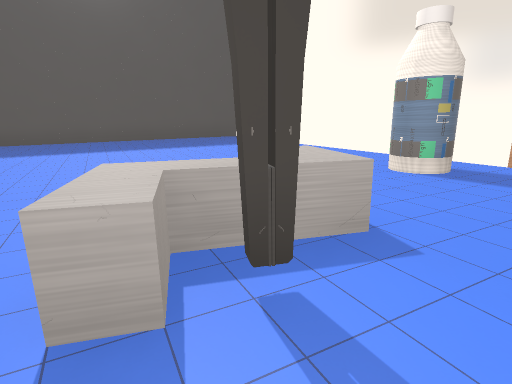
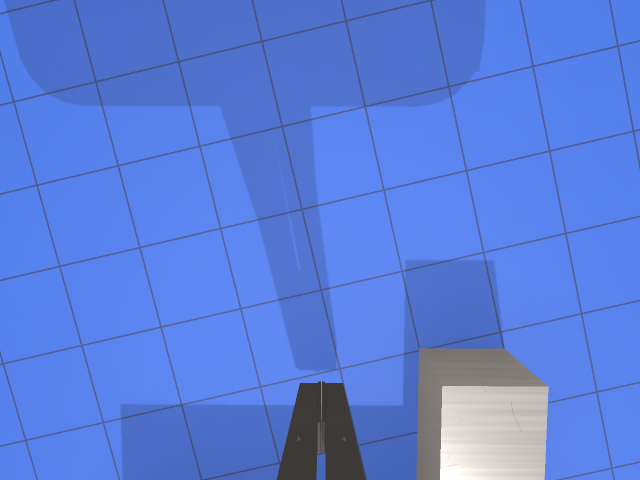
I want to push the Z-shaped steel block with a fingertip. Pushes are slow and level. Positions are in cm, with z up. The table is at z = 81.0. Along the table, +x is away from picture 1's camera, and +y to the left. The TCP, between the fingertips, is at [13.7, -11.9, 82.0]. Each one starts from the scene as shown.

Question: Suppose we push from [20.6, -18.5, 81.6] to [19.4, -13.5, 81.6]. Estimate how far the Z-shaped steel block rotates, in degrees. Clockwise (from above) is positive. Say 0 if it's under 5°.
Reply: 0

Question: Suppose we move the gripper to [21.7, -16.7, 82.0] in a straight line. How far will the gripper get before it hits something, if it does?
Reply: About 4.4 cm

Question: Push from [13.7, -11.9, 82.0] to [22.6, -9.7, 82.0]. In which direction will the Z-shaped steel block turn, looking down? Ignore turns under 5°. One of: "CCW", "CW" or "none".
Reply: none

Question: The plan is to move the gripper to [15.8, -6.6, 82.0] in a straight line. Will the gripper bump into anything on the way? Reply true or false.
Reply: true

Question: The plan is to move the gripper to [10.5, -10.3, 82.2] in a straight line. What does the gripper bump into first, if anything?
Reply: Nothing

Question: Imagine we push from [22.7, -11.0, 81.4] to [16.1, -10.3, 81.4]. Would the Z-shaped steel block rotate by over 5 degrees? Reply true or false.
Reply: false

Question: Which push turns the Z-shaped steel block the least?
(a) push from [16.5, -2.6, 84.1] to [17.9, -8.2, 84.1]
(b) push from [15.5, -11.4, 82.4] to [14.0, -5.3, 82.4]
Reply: (a)

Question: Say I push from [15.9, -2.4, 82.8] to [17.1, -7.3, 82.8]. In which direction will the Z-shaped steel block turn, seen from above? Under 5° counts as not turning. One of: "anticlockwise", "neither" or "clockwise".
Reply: neither

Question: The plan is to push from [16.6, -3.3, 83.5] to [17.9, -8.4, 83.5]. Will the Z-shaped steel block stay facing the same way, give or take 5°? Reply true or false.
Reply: true

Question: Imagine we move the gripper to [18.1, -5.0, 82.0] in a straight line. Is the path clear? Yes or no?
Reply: No
